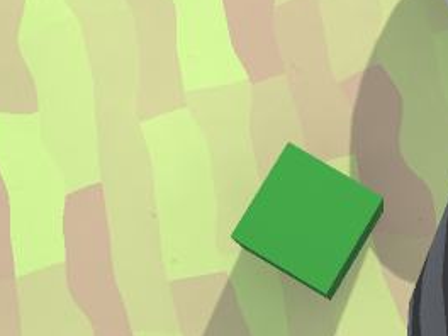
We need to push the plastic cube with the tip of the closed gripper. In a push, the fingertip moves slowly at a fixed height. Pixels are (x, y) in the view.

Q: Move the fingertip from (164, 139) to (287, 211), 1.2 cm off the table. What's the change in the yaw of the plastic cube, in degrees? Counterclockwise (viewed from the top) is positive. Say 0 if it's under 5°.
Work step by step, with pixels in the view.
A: In the view, it goes mostly right.
The center of mass is at (310, 223).
The push's line passes through the center of mass.
Pushing right, through the center of mass, slides it with almost no turn.
Answer: 0
